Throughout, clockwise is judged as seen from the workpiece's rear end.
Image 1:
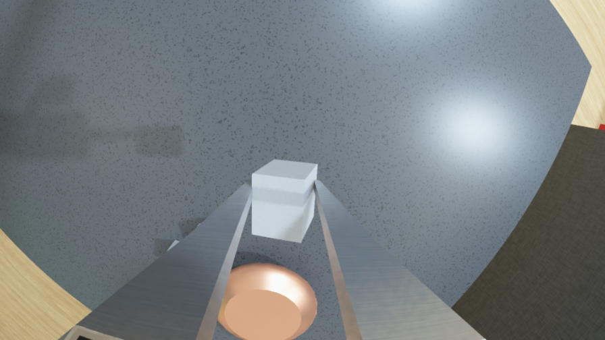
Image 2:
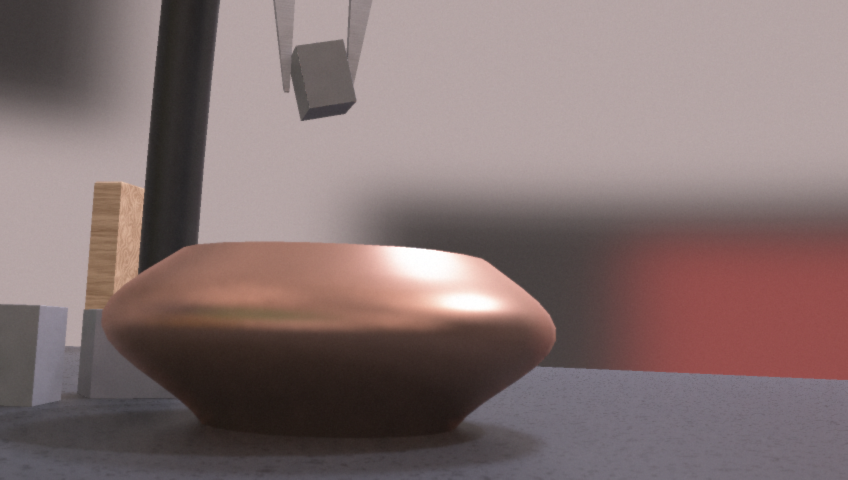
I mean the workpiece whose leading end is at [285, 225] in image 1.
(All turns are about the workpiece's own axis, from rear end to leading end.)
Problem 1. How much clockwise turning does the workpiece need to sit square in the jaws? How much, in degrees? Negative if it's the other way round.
-15
